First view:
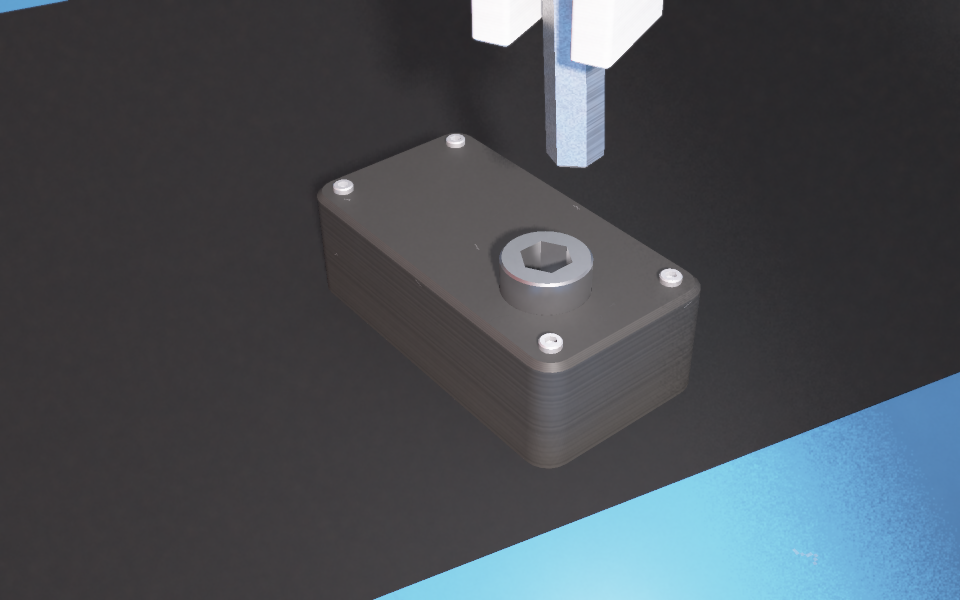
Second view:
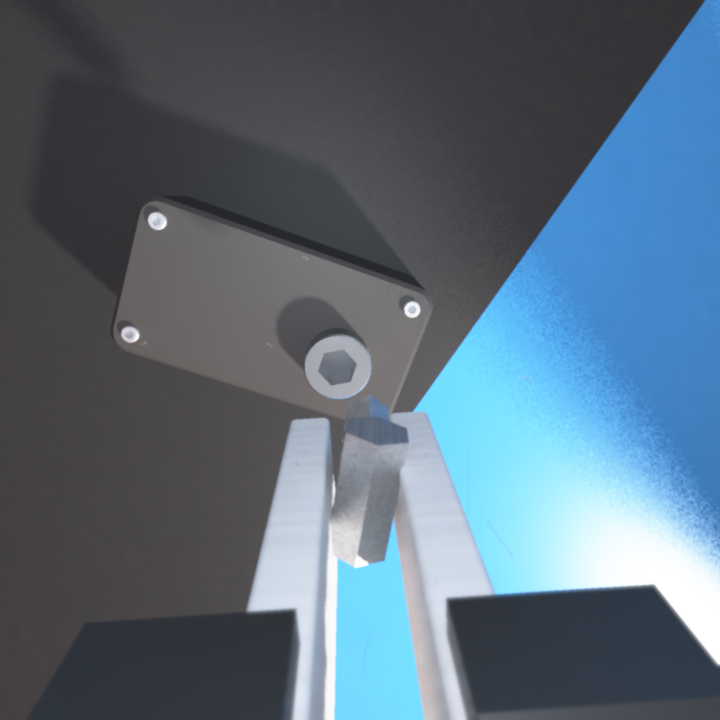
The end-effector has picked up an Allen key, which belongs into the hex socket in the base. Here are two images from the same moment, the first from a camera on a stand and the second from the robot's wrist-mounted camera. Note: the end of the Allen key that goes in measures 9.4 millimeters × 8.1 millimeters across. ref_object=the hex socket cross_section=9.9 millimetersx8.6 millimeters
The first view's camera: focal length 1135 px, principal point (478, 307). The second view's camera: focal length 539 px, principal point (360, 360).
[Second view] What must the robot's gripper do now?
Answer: Tilt the Allen key's tail end 3° right, pivoting on its tip. Twist it 10° clockwise, as seen from its tail end. Move the Allen key 6 mm left and 3 mm closer to the camera. Then push it straight in.
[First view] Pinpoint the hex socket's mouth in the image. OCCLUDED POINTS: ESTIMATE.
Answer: (546, 256)
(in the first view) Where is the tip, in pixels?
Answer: (575, 156)
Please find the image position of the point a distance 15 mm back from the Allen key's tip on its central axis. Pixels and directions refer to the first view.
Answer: (574, 70)
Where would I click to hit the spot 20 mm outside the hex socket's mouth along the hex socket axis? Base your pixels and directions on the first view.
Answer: (548, 159)
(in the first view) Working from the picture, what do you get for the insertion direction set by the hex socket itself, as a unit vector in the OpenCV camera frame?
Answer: [0.02, 0.78, 0.62]
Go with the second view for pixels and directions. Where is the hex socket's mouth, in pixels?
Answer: (337, 367)
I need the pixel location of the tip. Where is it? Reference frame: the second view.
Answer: (366, 414)
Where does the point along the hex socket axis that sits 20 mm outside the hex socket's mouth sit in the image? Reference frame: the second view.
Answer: (336, 396)
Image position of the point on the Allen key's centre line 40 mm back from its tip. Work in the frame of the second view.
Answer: (360, 526)
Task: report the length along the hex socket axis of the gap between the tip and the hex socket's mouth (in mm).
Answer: 24 mm
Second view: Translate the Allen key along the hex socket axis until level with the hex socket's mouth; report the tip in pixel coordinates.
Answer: (362, 377)
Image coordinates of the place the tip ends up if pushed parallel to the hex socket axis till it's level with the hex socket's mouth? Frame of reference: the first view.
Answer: (570, 274)
